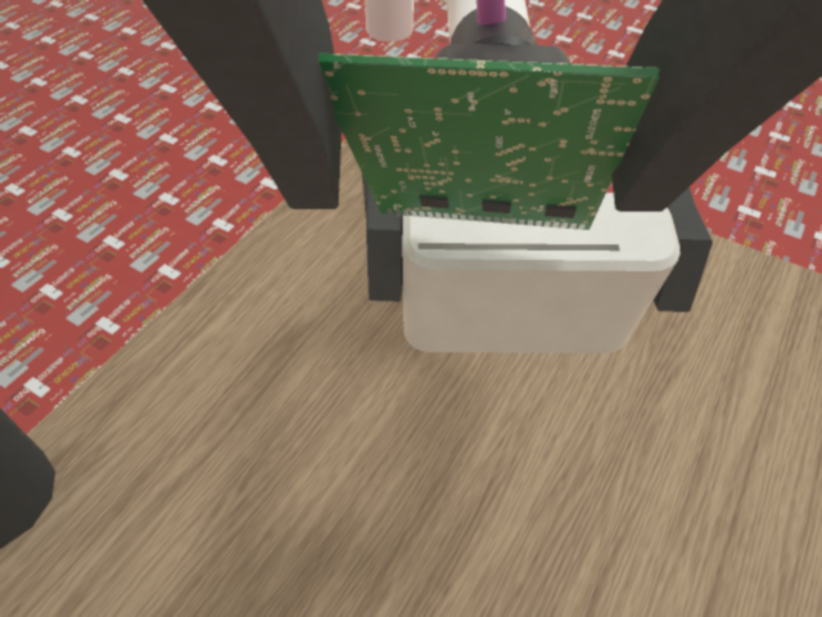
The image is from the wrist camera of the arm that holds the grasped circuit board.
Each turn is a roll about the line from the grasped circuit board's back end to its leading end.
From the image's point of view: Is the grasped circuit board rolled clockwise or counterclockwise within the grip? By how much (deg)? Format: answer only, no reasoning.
clockwise, 7.0 degrees

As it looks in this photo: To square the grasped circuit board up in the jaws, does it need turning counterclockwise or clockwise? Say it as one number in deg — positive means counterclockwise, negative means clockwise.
7.0

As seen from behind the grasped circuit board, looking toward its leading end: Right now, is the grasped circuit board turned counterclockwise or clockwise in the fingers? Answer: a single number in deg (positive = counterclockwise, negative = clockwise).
-7.0
